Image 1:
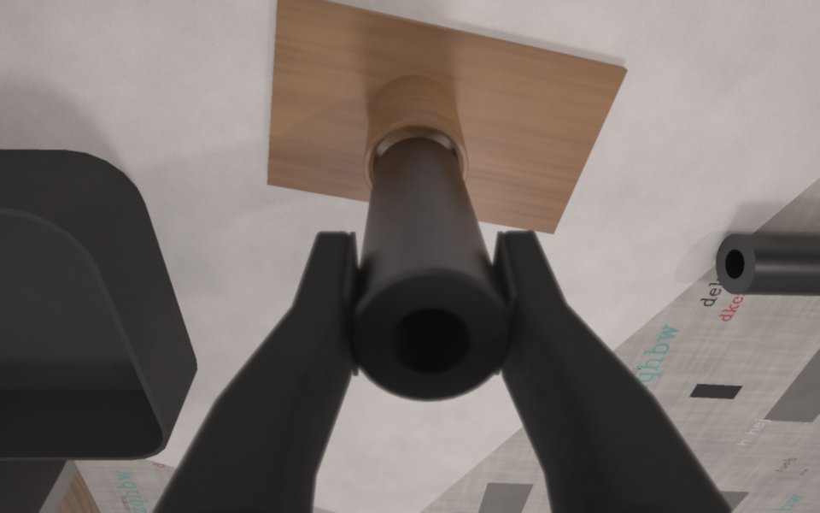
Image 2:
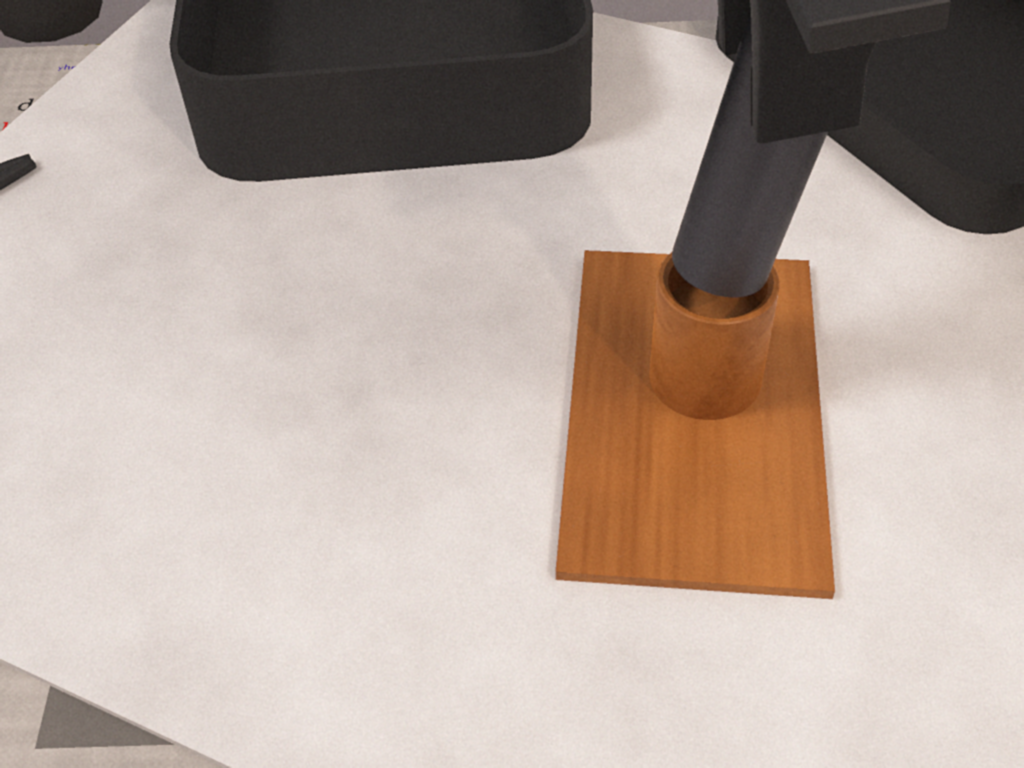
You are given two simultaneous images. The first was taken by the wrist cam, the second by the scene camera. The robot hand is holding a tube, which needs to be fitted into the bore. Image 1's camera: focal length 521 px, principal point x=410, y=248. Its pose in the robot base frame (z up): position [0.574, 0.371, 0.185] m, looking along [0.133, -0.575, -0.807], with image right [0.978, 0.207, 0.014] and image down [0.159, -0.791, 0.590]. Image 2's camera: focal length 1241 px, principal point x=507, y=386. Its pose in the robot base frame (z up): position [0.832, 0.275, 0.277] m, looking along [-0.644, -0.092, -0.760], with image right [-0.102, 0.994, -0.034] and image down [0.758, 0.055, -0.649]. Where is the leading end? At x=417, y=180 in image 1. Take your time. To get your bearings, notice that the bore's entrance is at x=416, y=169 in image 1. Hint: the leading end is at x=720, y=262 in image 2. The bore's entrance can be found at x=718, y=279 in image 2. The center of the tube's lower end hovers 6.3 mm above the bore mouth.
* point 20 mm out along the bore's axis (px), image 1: x=417, y=204
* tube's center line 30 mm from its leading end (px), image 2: x=753, y=172
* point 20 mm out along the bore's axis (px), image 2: x=725, y=222
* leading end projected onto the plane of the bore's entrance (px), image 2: x=717, y=279
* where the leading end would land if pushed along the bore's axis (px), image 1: x=416, y=170
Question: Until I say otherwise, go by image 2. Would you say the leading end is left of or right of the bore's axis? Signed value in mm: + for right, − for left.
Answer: -0.1
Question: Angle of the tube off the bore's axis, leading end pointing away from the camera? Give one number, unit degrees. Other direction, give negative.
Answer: -3
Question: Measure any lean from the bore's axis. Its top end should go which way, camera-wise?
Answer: Toward the camera.
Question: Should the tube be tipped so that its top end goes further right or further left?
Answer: left
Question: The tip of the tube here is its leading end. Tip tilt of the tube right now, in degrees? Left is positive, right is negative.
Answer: +10°
